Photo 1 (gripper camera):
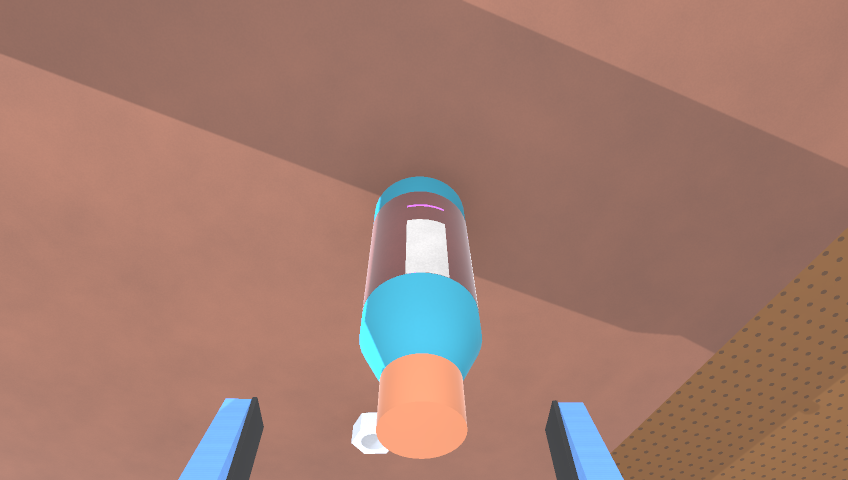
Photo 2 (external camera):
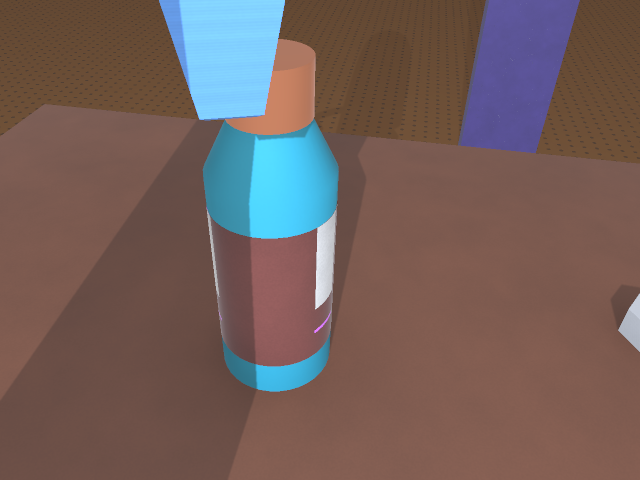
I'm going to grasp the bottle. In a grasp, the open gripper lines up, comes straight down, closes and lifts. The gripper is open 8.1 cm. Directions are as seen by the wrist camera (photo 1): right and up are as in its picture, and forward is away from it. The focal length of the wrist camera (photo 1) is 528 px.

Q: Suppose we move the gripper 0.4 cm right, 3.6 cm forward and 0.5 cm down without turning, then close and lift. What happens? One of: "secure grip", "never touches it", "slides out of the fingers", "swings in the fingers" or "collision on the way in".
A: secure grip

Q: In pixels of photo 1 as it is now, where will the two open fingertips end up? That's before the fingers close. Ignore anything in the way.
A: (304, 392) and (535, 394)

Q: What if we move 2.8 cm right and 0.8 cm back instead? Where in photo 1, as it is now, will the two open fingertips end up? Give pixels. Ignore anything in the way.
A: (356, 421) and (658, 424)

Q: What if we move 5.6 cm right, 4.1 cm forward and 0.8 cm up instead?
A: (453, 351) and (677, 354)

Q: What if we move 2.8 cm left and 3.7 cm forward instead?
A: (214, 377) and (445, 380)

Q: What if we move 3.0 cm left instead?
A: (154, 411) and (443, 414)

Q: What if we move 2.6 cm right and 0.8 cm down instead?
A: (353, 439) and (638, 441)

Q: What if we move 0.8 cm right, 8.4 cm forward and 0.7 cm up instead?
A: (338, 332) and (521, 335)

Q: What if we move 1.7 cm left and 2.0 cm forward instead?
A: (226, 391) and (480, 394)
